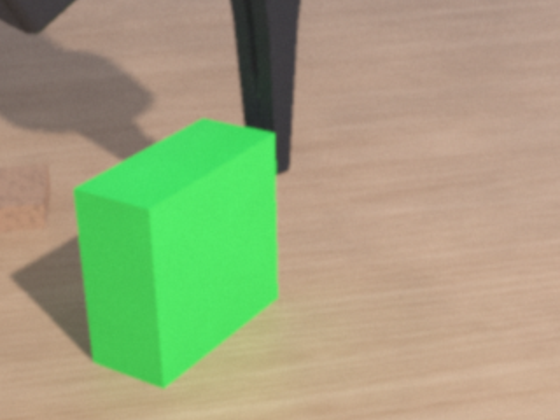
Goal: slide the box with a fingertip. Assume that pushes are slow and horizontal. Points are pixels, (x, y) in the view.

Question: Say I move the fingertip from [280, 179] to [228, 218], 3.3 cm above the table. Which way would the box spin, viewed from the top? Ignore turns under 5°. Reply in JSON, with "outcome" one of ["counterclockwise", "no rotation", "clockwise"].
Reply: {"outcome": "no rotation"}
